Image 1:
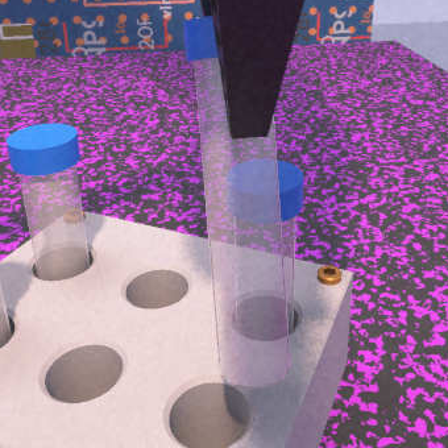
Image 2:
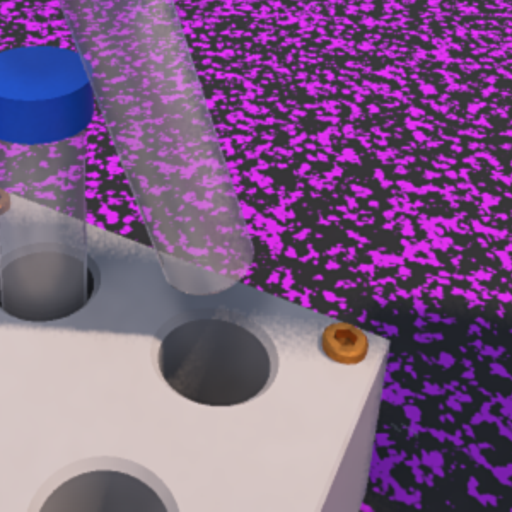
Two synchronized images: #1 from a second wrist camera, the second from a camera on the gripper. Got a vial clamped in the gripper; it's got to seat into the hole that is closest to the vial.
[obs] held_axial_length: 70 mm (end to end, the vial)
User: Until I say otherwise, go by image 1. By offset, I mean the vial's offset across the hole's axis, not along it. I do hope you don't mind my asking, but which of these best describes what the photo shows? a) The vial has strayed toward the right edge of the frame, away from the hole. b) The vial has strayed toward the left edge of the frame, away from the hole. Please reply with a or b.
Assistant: a
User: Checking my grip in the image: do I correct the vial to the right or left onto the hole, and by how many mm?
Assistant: Left, 9.4 mm
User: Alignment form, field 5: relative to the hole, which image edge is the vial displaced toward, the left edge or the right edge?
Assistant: Right edge
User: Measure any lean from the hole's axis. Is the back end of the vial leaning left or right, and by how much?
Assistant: Left, 3°
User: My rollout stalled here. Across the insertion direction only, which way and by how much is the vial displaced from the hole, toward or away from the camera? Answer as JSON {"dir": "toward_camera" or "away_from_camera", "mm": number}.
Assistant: {"dir": "away_from_camera", "mm": 1.0}
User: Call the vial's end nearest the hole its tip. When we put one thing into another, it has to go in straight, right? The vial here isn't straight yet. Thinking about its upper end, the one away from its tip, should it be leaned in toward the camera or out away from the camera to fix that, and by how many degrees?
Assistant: In toward the camera, 18 degrees.
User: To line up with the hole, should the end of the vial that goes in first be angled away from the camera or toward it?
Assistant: away
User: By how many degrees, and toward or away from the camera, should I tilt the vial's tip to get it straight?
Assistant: 18 degrees, away from the camera.
